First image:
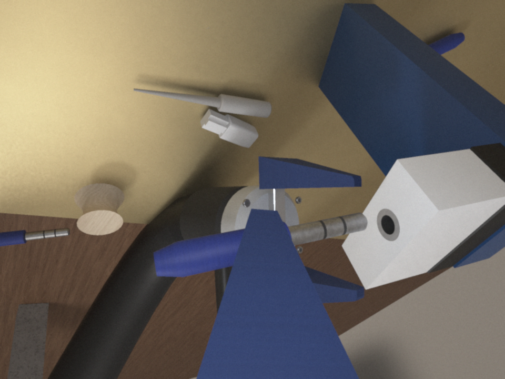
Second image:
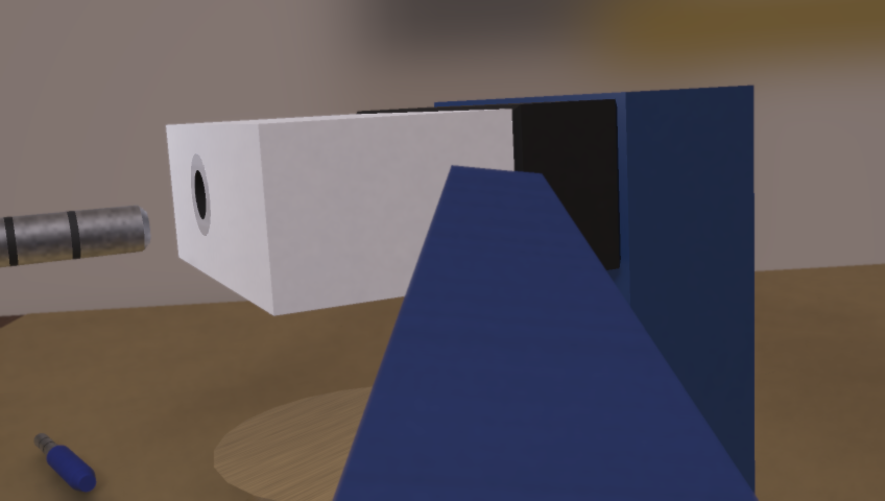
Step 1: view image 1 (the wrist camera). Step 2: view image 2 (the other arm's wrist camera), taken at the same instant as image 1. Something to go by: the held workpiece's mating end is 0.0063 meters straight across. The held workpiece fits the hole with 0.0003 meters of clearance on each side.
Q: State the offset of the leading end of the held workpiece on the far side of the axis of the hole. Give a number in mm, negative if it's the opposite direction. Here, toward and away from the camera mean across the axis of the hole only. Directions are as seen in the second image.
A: 0
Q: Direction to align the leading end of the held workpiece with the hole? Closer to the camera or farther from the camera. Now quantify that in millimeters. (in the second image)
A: 0 mm
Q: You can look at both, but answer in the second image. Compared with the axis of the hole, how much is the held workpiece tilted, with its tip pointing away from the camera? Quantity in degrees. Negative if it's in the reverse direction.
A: 0
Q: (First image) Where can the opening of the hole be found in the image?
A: (387, 224)
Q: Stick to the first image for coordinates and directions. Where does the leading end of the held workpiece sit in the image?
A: (363, 221)
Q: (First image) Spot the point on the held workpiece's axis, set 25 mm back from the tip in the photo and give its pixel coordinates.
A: (299, 234)
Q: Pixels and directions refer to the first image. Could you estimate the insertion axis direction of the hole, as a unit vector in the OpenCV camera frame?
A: [0.94, -0.14, 0.30]
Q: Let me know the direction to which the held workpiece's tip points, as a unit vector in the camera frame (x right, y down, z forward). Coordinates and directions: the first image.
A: [0.94, -0.14, 0.30]
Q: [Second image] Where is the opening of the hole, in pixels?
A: (200, 194)
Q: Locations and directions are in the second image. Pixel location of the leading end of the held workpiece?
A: (147, 227)
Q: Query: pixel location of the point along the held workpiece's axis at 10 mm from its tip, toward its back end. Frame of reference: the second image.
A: (69, 235)
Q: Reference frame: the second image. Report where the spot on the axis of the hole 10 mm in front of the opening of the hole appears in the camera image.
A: (125, 201)
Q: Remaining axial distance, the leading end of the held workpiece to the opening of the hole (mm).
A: 8 mm
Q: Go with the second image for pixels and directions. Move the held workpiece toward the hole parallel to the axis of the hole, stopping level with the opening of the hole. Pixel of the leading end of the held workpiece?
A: (203, 221)
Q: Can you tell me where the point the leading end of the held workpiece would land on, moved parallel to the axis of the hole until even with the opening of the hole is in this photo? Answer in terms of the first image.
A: (381, 217)
